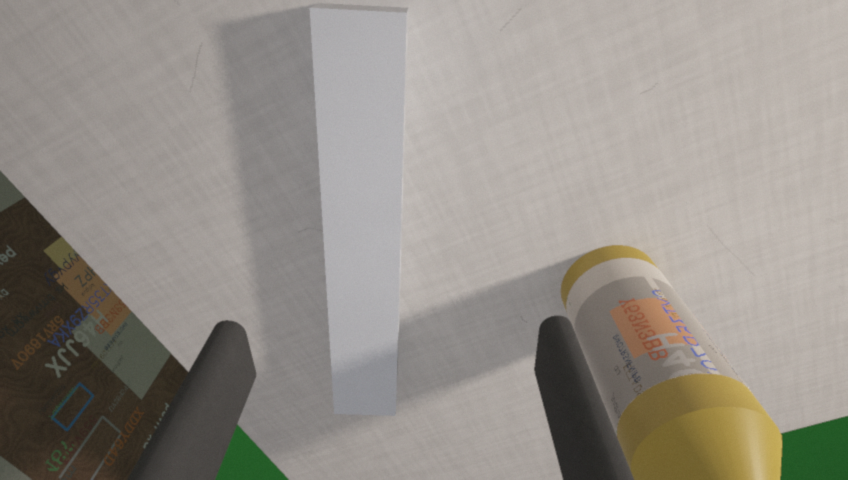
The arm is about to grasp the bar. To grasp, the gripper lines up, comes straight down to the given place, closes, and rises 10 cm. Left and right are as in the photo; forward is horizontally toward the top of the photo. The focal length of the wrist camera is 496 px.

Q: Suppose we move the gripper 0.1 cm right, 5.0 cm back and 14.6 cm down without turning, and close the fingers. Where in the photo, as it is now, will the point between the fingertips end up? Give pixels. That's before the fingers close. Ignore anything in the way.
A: (412, 240)

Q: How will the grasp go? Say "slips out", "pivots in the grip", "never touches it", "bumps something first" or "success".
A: bumps something first

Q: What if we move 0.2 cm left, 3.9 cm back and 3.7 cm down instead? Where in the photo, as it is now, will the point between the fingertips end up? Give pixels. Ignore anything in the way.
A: (396, 359)

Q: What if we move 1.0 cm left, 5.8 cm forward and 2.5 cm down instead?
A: (353, 109)

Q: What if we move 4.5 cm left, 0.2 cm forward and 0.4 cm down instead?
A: (232, 333)
